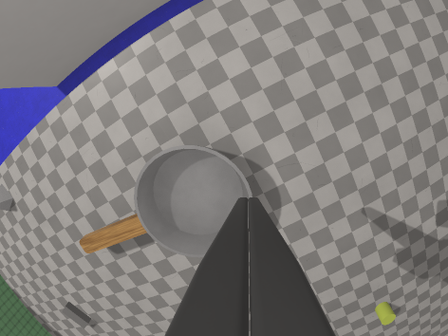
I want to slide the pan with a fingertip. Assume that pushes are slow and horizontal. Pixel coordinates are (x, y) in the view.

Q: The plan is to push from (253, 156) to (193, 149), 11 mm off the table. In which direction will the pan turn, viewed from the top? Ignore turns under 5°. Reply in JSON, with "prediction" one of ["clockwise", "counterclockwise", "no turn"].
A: {"prediction": "counterclockwise"}
